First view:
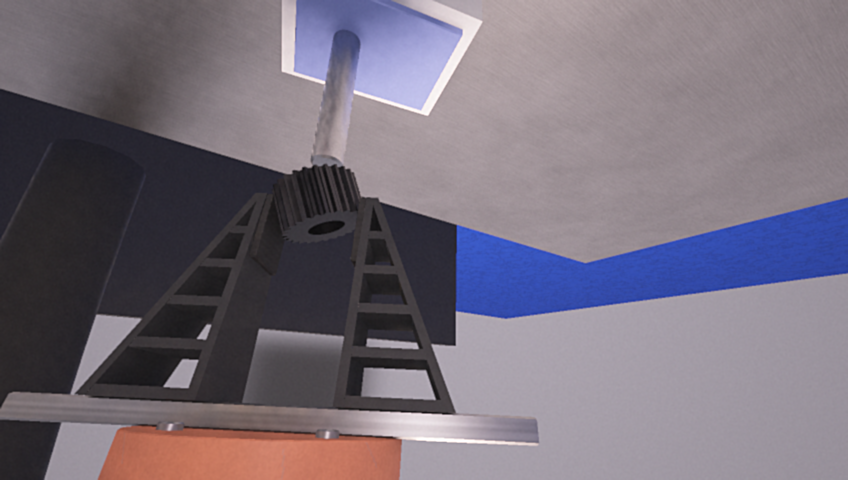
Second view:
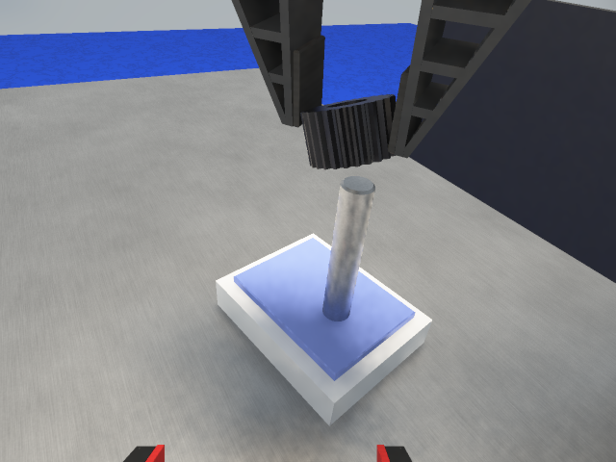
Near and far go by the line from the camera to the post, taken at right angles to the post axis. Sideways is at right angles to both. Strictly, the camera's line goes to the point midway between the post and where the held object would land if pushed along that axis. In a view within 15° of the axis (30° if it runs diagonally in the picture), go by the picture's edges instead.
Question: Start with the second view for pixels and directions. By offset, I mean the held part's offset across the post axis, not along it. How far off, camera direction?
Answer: 8 mm too close to the camera.
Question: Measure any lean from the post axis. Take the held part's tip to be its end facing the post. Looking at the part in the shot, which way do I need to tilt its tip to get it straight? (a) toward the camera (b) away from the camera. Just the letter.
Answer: b
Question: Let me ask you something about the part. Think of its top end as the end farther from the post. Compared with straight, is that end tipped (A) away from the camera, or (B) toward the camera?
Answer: A
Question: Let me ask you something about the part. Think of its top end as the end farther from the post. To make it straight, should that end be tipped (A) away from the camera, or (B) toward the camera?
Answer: B
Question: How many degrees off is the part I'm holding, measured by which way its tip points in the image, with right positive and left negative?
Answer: 17°
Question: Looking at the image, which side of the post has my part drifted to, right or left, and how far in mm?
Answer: Left, 3 mm
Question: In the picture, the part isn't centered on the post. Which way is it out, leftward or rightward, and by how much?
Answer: Leftward, 3 mm
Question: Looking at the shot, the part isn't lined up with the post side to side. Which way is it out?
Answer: Left
